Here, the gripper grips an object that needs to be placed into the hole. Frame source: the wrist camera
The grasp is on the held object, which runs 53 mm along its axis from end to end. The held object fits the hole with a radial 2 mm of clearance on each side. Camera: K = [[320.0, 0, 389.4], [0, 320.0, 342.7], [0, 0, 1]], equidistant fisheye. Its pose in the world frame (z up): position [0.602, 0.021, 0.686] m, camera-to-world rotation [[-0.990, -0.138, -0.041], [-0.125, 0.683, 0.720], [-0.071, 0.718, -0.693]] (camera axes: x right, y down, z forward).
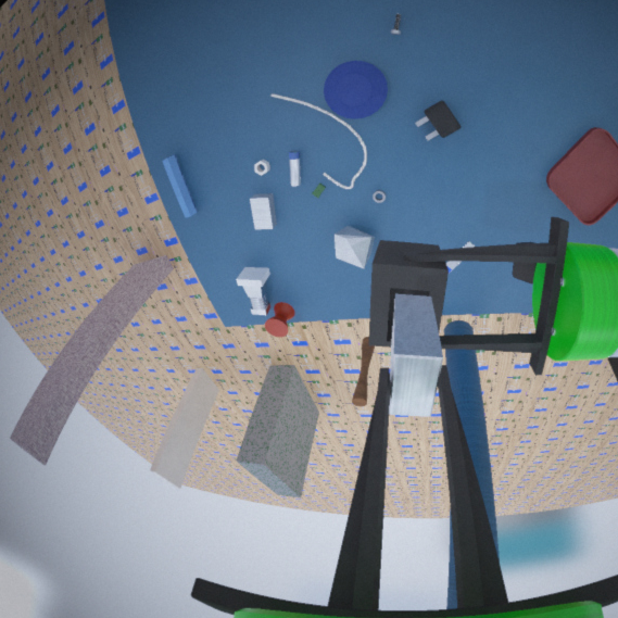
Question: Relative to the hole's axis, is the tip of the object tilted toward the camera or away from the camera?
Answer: toward
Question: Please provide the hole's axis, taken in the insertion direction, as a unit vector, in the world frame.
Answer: [-0.01, 0.26, -0.97]
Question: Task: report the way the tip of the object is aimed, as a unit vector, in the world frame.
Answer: [0.01, 0.23, -0.97]
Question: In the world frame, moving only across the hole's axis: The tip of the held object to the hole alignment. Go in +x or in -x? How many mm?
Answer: +x, 0.5 mm
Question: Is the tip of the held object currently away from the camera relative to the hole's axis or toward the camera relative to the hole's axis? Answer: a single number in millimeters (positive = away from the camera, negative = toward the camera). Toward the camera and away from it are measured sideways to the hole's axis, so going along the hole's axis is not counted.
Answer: -6.3
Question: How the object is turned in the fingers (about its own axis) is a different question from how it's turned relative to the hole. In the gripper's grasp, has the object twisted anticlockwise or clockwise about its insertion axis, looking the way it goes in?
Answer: Clockwise
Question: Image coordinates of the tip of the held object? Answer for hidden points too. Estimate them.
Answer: [410, 321]
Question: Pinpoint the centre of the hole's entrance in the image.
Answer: [407, 317]
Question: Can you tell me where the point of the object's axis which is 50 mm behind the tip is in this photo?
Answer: [413, 384]
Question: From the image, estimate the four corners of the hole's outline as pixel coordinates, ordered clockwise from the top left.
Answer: [390, 287], [429, 291], [422, 344], [386, 341]
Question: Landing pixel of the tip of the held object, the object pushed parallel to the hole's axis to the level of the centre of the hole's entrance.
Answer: [410, 307]
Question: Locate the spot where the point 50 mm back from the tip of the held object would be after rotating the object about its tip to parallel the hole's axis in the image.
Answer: [411, 381]
